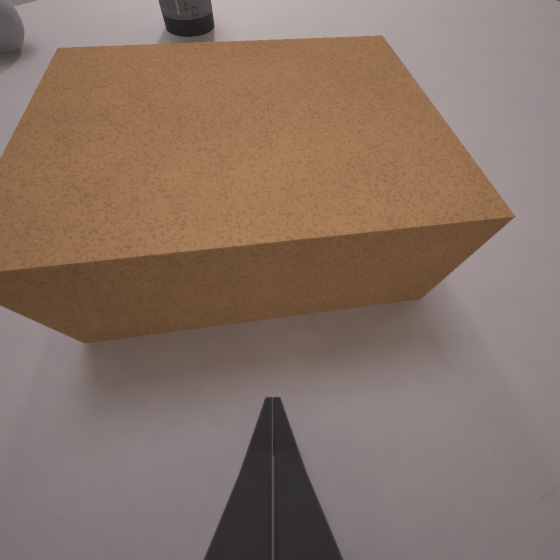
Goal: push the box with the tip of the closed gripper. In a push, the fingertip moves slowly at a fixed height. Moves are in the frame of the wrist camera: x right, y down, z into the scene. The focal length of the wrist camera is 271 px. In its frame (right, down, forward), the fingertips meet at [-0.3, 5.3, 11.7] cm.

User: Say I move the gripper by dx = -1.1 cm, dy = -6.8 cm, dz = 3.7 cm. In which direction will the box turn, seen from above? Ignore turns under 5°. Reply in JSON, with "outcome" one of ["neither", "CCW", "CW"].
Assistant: {"outcome": "neither"}

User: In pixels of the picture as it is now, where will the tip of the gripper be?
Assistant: [255, 254]

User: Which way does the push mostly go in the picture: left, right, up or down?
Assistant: up

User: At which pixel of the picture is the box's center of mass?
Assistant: [245, 177]

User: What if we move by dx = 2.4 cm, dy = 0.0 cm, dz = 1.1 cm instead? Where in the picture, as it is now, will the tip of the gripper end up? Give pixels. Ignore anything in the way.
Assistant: [324, 393]

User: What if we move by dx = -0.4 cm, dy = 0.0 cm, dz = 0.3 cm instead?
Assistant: [264, 400]

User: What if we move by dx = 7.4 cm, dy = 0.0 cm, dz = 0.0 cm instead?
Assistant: [444, 403]
